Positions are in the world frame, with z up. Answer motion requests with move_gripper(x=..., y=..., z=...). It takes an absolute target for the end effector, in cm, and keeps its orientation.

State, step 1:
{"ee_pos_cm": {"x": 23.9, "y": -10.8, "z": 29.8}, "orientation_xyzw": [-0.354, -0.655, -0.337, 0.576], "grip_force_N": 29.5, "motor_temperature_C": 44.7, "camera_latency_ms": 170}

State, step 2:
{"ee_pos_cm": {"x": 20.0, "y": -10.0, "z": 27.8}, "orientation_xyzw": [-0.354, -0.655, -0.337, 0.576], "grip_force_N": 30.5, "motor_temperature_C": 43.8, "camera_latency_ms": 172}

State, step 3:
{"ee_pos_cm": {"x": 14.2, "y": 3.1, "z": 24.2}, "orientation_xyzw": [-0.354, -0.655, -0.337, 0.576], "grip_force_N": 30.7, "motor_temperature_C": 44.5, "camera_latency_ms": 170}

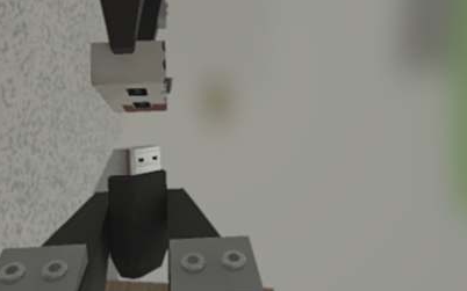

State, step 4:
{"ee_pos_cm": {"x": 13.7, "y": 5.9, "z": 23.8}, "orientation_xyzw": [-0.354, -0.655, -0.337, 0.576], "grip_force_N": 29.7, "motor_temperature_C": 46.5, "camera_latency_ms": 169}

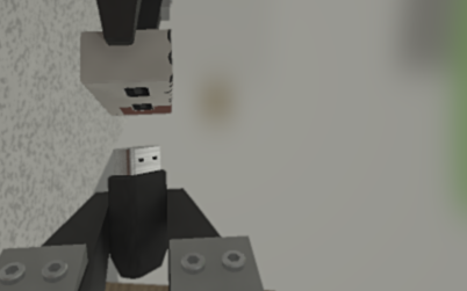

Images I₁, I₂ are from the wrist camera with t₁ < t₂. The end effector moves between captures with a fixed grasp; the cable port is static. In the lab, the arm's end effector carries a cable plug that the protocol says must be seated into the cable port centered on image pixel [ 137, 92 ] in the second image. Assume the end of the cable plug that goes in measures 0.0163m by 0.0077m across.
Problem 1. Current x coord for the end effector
13.7 cm
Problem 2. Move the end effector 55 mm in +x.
move_gripper(x=19.2, y=5.9, z=23.8)
